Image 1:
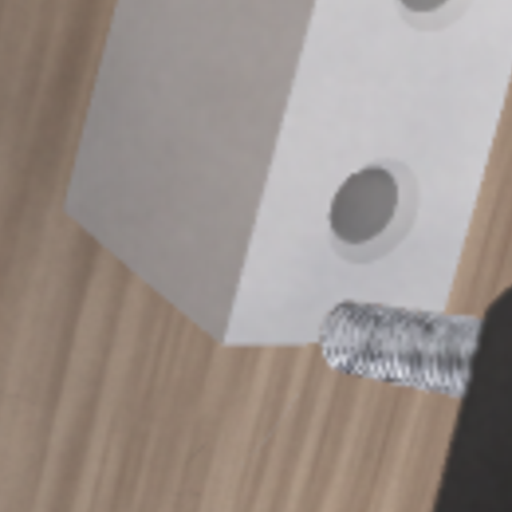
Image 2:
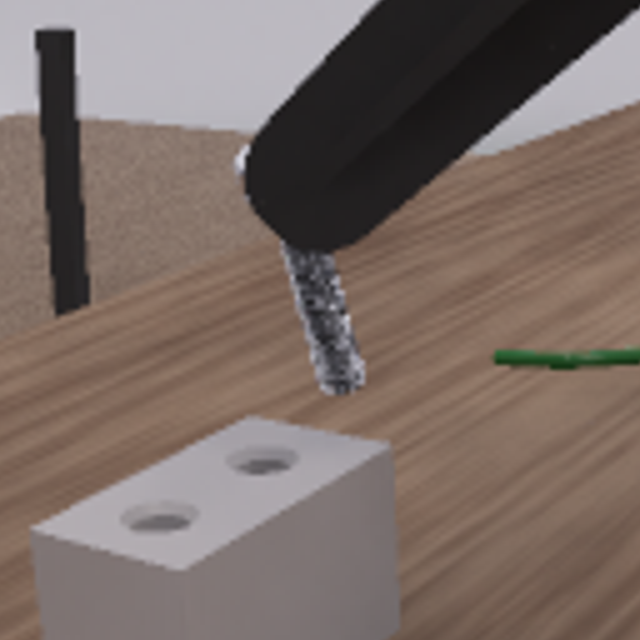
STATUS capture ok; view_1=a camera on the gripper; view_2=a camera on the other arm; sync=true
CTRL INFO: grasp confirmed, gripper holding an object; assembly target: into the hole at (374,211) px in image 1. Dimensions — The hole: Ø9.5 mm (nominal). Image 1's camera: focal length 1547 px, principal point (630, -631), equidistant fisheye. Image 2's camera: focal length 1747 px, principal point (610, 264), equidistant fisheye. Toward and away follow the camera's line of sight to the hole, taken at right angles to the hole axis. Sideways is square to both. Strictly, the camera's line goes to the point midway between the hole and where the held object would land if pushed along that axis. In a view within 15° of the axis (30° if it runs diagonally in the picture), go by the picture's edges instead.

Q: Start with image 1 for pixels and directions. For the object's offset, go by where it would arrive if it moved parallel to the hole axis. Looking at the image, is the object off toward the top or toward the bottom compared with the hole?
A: It's off toward the bottom of the image.
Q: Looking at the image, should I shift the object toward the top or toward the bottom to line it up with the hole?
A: Shift it toward the top of the image.
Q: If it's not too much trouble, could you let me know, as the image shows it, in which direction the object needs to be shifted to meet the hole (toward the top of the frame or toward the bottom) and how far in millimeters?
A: Toward the top of the frame, 13 mm
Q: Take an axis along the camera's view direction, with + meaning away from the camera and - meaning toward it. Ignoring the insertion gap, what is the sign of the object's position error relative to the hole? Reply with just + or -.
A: -
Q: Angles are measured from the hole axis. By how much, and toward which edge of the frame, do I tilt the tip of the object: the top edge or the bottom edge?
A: 17° toward the top edge
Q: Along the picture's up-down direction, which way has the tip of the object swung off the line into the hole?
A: Downward
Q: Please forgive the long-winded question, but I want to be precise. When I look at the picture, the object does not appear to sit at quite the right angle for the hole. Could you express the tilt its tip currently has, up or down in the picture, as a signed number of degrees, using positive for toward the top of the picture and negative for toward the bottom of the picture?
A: -17°
